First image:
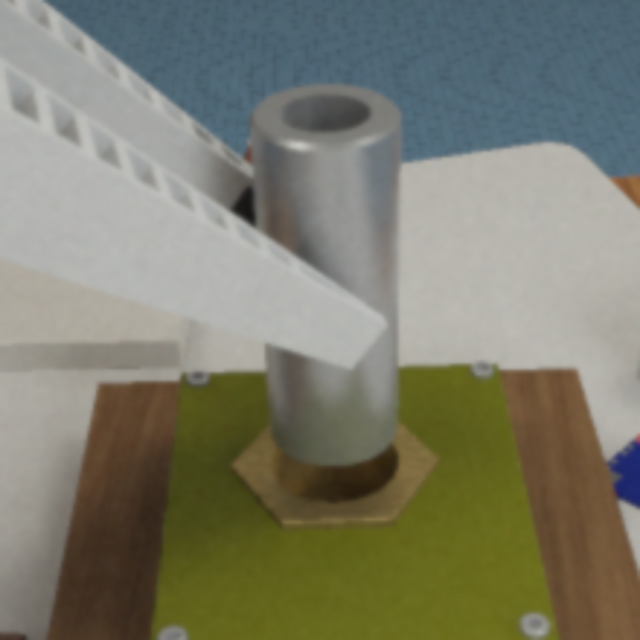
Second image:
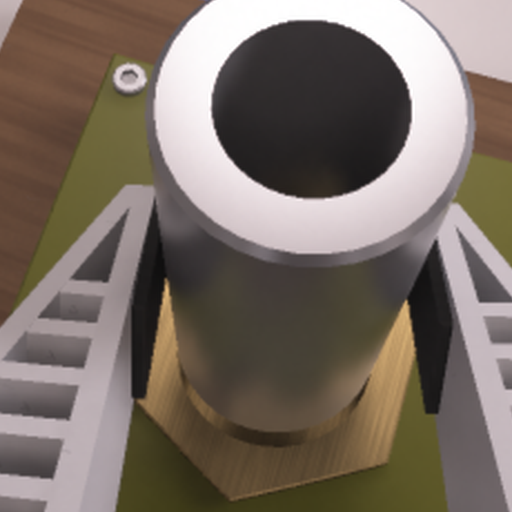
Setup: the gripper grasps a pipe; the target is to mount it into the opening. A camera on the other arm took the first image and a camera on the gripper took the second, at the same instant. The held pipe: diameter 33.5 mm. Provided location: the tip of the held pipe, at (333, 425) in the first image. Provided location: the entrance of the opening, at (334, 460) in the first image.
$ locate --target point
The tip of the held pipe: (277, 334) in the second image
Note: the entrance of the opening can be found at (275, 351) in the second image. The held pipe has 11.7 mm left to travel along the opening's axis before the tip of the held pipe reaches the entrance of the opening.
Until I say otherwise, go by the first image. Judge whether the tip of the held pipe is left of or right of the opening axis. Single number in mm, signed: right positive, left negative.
0
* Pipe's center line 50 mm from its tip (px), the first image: (329, 257)
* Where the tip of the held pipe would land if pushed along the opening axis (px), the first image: (334, 460)
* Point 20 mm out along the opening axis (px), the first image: (333, 400)
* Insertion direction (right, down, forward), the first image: [0.01, 0.78, 0.63]
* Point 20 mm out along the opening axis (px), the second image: (280, 321)
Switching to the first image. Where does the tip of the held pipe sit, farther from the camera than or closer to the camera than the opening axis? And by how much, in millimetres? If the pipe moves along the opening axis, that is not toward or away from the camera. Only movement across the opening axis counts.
0 mm
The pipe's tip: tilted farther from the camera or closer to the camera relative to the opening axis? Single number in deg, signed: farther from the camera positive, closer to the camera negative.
0.0
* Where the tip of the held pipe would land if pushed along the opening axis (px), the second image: (274, 352)
